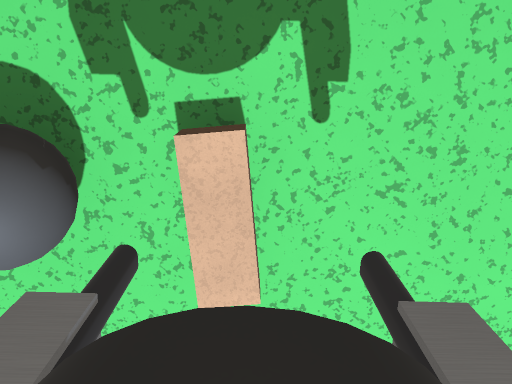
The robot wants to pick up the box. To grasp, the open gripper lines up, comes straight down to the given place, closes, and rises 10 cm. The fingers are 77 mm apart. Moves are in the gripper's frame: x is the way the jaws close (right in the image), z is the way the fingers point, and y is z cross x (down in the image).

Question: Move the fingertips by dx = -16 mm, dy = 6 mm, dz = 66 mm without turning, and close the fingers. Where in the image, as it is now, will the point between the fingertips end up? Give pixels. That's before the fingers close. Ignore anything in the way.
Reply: [219, 212]

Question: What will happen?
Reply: It's held firmly, and lifts cleanly.

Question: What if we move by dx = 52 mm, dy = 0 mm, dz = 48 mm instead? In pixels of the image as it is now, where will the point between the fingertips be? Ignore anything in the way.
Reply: [363, 217]

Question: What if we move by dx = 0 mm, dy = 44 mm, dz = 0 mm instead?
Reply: [246, 366]
